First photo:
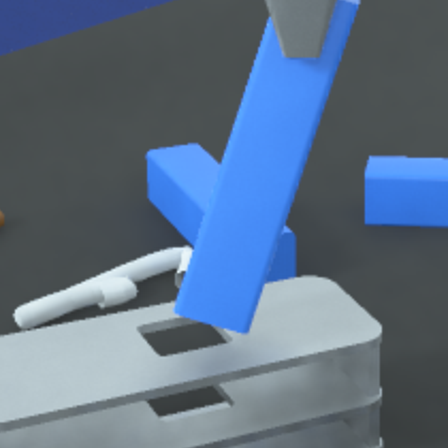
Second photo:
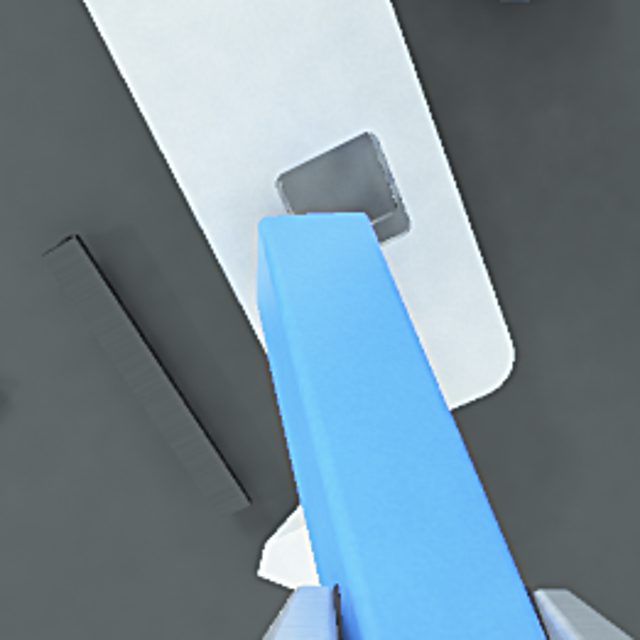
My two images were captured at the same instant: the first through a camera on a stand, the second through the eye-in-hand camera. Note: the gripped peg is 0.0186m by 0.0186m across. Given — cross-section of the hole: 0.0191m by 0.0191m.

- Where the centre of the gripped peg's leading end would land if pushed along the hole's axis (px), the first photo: x=214, y=344
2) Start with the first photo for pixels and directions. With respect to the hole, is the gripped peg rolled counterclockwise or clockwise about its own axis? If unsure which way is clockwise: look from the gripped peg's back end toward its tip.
Clockwise
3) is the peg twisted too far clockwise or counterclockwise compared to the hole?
clockwise
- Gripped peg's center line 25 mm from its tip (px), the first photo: x=244, y=218
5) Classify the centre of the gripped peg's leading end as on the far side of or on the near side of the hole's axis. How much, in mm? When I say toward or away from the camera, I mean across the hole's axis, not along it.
7.1 mm to the near side
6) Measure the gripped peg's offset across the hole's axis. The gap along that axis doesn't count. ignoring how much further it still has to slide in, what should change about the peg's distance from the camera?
make it farther
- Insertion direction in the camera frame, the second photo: [-0.04, -0.49, 0.87]
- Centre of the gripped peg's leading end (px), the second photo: x=311, y=263
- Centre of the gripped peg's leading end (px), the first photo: x=213, y=312
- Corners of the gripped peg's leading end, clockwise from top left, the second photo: x=257, y=216, x=370, y=211, x=358, y=305, x=256, y=311
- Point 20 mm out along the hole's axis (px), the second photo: x=356, y=231
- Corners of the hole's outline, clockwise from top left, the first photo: x=134, y=326, x=207, y=311, x=234, y=341, x=159, y=357
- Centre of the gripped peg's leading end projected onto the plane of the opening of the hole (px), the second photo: x=308, y=250
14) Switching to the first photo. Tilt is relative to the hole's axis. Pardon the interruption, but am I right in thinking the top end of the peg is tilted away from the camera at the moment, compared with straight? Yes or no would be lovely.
Yes
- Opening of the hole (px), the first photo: x=184, y=333
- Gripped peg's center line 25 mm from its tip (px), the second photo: x=339, y=355
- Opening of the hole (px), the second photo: x=344, y=205
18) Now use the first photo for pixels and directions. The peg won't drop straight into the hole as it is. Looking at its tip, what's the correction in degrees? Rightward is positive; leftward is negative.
+19°
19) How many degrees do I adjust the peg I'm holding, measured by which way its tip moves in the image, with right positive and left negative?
19°
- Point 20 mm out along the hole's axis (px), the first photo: x=181, y=260
